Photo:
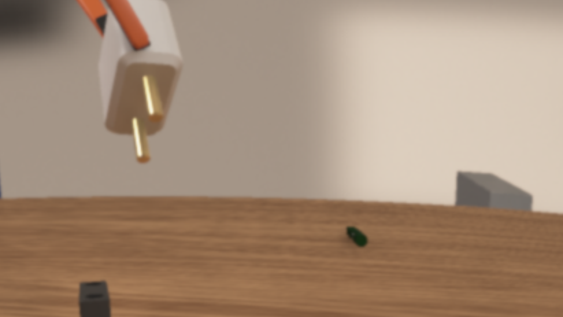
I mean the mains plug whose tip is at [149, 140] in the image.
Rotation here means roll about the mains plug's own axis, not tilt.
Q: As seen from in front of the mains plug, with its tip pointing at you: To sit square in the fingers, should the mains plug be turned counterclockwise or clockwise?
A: counterclockwise
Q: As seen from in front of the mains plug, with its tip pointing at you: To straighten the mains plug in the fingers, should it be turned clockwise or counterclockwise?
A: counterclockwise
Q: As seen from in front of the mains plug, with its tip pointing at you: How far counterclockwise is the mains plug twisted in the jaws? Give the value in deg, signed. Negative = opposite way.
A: -14.5
